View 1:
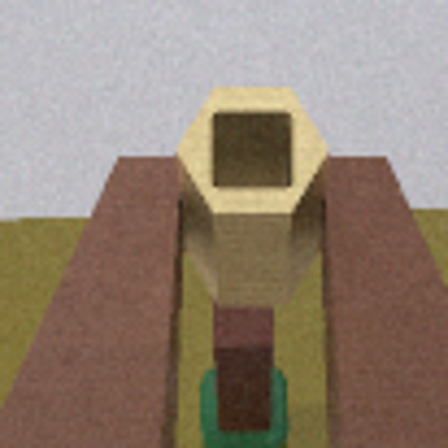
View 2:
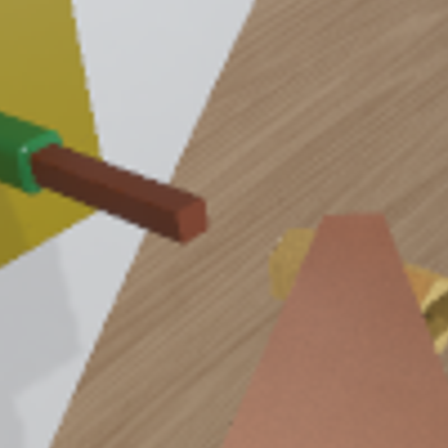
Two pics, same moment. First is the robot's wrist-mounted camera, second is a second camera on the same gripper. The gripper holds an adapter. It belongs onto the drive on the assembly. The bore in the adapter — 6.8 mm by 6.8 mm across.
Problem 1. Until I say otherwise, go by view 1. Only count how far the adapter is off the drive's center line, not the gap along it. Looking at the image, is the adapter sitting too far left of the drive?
No
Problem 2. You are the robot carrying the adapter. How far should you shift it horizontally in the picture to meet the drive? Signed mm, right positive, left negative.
-1.0 mm
